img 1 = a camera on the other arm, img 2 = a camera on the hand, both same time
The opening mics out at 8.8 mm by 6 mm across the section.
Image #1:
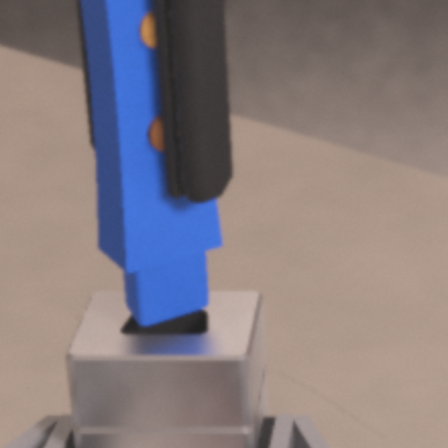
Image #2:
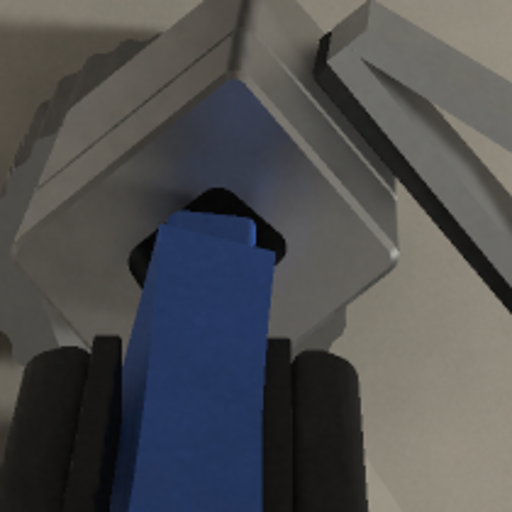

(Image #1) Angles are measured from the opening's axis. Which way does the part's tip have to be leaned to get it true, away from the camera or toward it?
Toward
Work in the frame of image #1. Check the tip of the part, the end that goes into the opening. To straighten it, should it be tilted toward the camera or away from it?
Toward the camera
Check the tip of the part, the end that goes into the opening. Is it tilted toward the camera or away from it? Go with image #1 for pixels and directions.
Away from it
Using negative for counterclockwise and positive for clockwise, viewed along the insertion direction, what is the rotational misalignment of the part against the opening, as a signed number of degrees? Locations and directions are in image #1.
-35°
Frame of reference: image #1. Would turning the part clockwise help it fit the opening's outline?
Yes.
